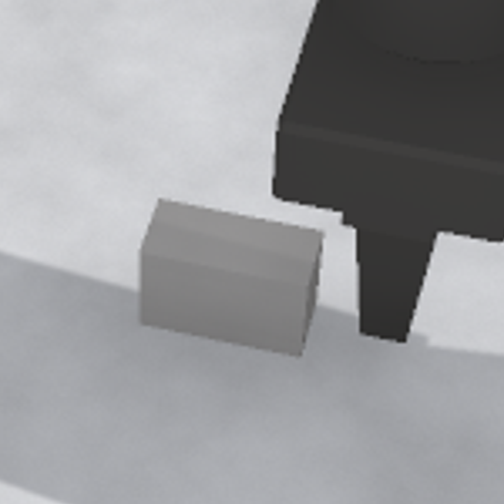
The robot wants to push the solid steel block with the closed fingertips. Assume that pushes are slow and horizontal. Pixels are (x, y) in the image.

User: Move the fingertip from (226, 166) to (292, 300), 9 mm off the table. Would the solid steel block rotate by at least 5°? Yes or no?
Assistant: Yes
